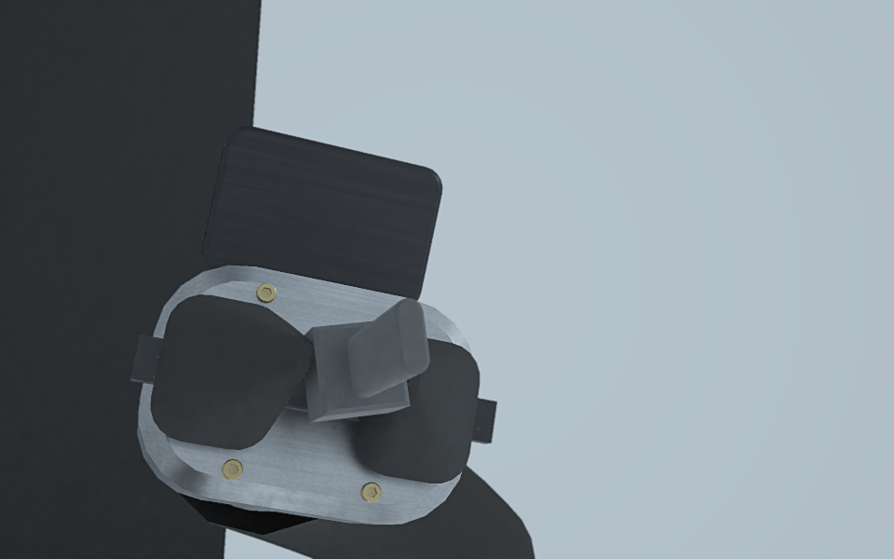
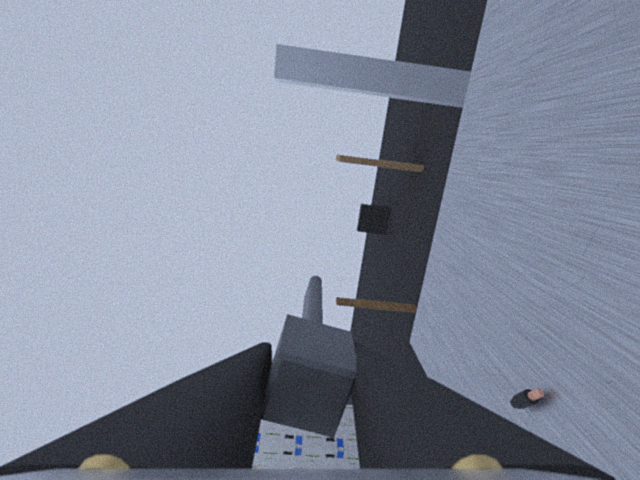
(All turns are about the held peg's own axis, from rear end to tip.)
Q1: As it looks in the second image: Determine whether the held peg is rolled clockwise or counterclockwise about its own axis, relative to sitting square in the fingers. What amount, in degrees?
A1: 17 degrees clockwise
